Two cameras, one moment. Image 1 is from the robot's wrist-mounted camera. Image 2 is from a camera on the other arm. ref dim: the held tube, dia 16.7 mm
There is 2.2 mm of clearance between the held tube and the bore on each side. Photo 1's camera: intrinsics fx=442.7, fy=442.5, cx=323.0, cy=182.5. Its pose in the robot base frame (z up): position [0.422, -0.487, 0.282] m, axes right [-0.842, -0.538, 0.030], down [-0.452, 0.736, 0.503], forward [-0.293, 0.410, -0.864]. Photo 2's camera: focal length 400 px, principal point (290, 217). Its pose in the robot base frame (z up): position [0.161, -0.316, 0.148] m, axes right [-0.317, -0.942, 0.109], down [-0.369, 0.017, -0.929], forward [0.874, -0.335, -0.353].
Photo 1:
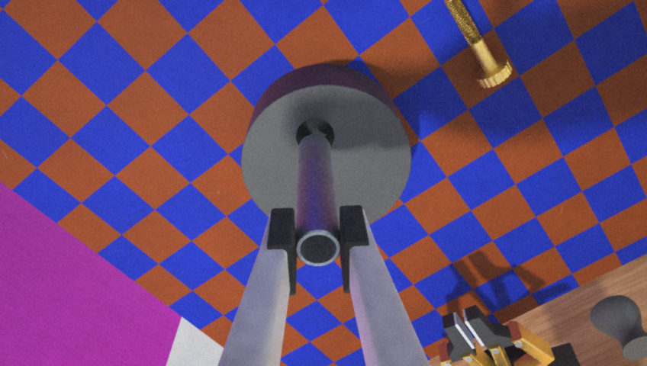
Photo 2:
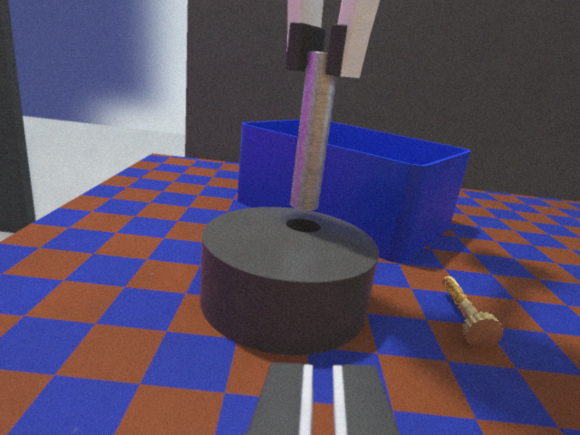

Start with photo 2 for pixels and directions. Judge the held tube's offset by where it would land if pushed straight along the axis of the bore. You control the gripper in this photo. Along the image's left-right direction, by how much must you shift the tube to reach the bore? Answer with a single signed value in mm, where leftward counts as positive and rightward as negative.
-1.1 mm

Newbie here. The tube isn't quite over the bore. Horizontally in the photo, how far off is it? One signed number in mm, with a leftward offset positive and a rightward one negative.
+1.1 mm
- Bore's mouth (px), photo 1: (315, 136)
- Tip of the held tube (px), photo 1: (314, 148)
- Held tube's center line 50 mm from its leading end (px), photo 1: (316, 199)
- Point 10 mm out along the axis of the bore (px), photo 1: (315, 144)
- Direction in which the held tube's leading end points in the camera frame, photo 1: [-0.03, -0.50, 0.86]
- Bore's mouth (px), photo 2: (303, 225)
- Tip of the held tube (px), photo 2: (304, 205)
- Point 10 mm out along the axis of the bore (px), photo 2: (305, 209)
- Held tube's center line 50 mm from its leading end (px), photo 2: (315, 119)
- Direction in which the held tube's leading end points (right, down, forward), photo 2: [-0.11, 0.93, 0.35]
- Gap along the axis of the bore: 12.7 mm
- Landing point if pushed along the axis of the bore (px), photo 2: (301, 225)
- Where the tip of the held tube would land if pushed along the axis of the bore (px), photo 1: (314, 138)

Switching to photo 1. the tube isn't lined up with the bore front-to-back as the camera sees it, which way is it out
back, away from the camera
